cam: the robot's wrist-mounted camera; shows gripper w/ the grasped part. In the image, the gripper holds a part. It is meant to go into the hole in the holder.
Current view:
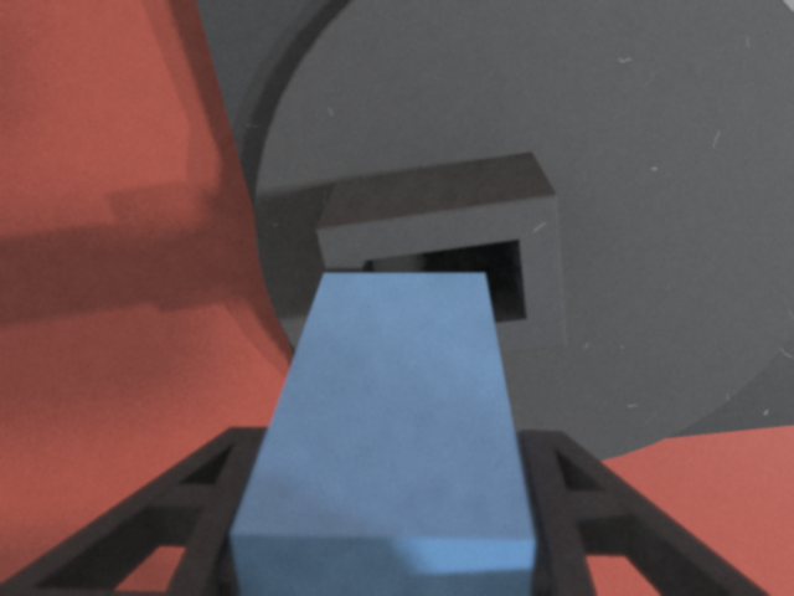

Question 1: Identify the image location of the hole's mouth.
(445, 290)

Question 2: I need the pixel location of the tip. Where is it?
(404, 313)

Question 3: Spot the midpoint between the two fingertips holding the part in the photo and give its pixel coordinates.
(394, 442)

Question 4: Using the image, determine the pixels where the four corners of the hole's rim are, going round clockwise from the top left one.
(360, 261), (519, 238), (527, 319), (376, 338)

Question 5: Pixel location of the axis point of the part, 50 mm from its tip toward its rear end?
(387, 537)

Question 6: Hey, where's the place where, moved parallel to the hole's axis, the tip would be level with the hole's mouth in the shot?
(405, 303)

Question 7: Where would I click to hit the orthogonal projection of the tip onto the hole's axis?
(445, 299)

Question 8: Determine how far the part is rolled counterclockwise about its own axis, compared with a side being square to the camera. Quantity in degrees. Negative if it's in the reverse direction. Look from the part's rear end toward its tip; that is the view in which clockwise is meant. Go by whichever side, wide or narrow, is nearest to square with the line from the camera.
5

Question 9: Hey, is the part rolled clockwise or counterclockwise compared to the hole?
Clockwise

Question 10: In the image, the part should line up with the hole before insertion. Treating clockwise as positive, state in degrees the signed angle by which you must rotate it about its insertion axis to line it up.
-8°

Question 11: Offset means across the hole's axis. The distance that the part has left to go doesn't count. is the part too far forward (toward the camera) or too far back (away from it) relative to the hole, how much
too far back, 3 mm

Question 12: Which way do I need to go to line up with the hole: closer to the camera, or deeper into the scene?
Closer to the camera.

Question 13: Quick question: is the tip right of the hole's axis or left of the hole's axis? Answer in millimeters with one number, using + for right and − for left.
-7

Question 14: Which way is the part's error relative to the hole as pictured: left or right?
Left
